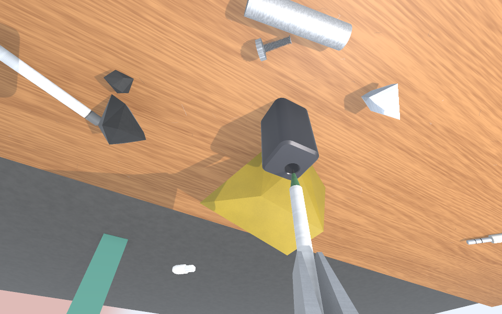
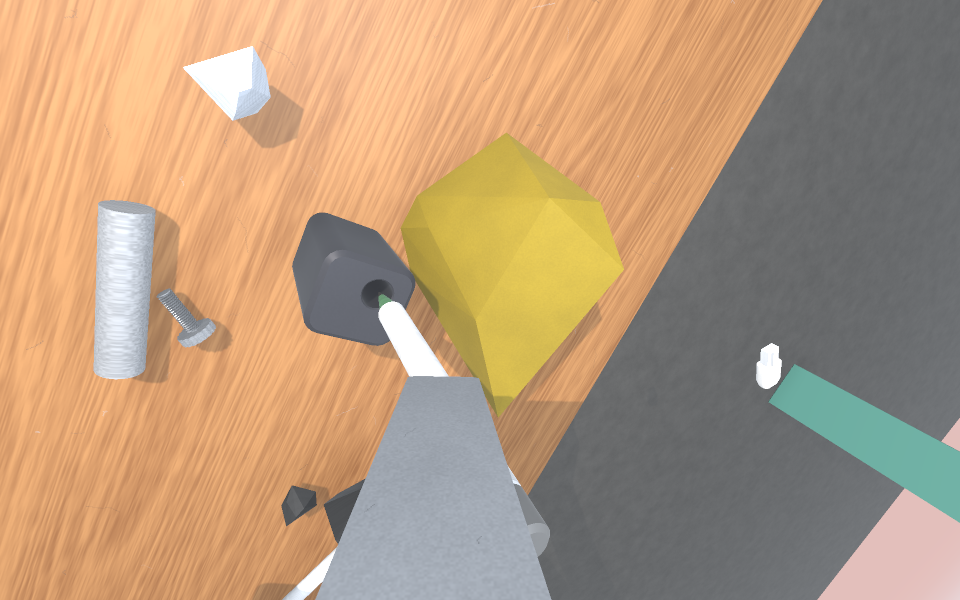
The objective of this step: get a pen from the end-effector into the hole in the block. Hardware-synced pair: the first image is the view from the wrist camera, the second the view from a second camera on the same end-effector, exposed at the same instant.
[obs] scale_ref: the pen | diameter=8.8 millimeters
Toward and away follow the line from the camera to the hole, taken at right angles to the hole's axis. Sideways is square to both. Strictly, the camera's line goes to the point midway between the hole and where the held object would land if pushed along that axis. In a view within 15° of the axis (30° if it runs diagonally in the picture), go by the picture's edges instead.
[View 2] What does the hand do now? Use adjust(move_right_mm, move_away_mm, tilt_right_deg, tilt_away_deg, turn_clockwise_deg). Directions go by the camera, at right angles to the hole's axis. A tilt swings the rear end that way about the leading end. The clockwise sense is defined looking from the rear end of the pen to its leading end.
adjust(-0.8, 0.4, 0, 0, 0)
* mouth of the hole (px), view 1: [292, 168]
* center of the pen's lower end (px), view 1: [292, 169]
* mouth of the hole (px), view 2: [377, 294]
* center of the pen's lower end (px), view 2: [379, 292]
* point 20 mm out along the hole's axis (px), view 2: [391, 317]
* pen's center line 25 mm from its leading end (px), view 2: [396, 322]
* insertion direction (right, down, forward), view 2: [-0.40, -0.39, 0.83]
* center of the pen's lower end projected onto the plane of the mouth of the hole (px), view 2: [379, 292]
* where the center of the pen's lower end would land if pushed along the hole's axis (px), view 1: [292, 169]
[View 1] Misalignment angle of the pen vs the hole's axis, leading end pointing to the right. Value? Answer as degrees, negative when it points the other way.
0
